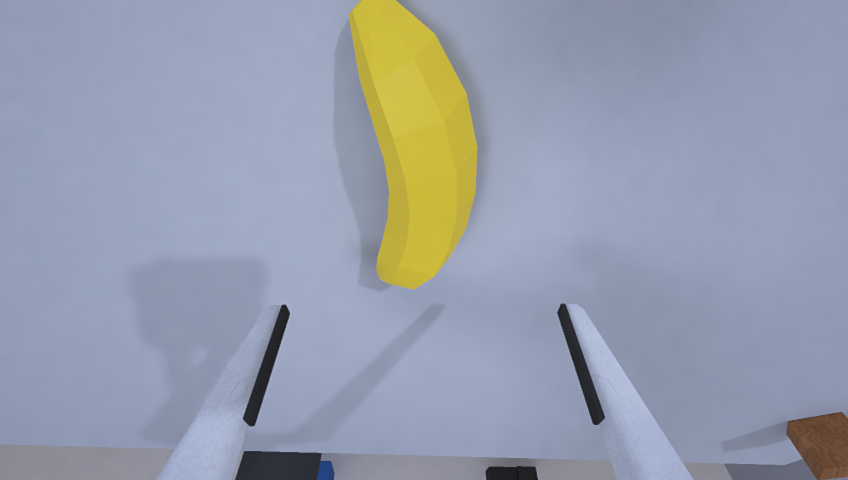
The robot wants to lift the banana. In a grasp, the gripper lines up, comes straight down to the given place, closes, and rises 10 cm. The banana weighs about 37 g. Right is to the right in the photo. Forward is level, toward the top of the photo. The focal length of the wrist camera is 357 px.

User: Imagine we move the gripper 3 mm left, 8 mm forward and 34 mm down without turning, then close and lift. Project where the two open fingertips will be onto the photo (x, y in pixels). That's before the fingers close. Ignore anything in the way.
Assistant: (300, 214) and (530, 214)

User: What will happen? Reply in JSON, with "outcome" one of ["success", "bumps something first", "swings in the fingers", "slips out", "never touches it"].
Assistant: {"outcome": "success"}
